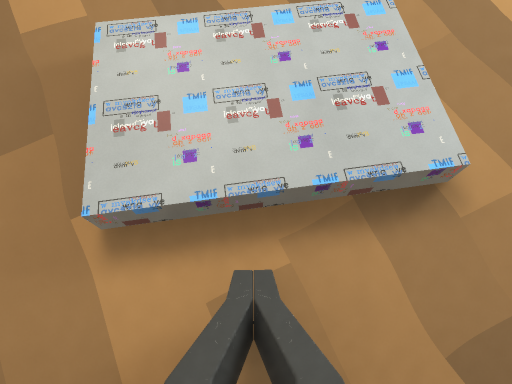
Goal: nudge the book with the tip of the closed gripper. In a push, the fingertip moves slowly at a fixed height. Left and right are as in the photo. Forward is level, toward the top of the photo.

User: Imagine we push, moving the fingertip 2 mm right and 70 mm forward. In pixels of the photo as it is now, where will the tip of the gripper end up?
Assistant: (257, 150)

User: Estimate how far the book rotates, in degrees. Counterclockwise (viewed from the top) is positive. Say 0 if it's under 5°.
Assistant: 0

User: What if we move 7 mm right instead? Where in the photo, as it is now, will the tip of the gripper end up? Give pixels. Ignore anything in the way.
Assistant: (270, 289)
